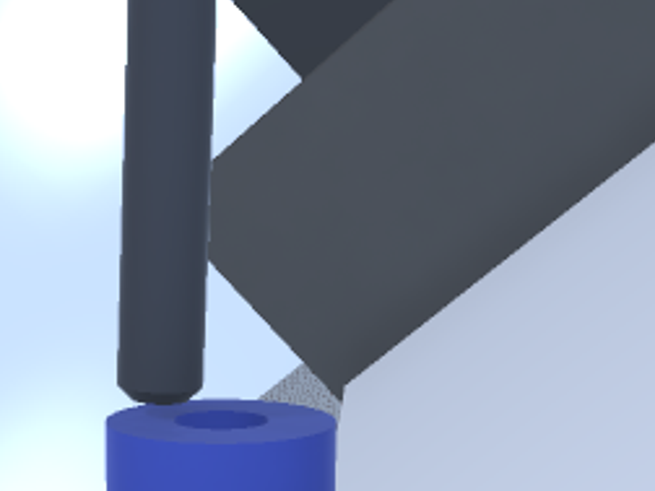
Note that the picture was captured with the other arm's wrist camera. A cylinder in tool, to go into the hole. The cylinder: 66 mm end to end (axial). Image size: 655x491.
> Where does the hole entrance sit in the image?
(220, 419)
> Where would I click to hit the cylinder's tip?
(159, 399)
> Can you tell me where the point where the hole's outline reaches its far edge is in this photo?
(219, 410)
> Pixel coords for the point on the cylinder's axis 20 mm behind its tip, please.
(167, 151)
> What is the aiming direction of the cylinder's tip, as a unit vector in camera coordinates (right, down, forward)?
[-0.04, 0.99, 0.16]
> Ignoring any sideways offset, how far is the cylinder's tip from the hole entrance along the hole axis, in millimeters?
1 mm
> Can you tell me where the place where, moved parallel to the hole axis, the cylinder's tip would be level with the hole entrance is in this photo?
(159, 412)
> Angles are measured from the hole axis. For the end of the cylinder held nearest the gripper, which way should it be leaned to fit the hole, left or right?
left
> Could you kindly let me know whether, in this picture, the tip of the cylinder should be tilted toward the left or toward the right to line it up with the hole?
The tip should be tilted toward the right.
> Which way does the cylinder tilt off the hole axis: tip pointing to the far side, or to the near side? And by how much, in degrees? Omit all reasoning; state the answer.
0.7° to the far side
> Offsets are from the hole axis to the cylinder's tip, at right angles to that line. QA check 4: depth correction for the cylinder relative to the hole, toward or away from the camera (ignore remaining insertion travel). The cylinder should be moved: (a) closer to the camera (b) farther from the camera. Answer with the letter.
a
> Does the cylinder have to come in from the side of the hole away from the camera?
Yes
